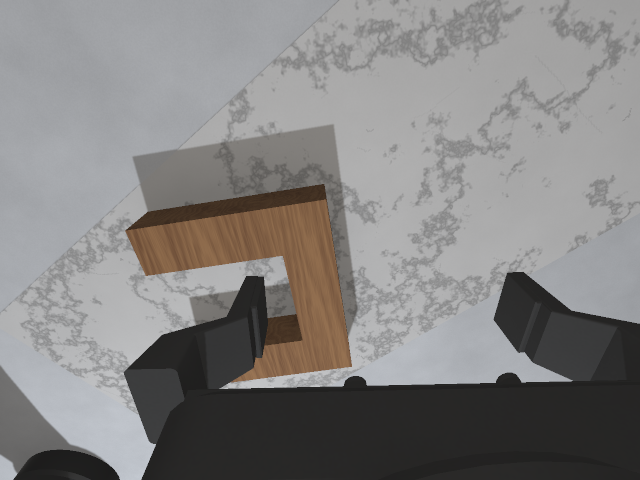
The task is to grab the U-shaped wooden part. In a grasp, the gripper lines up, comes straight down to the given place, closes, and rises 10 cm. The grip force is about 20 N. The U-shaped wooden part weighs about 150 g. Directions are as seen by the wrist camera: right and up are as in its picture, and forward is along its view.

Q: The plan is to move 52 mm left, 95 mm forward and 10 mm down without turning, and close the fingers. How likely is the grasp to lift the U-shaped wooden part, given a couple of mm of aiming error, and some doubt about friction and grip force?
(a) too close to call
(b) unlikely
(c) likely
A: a
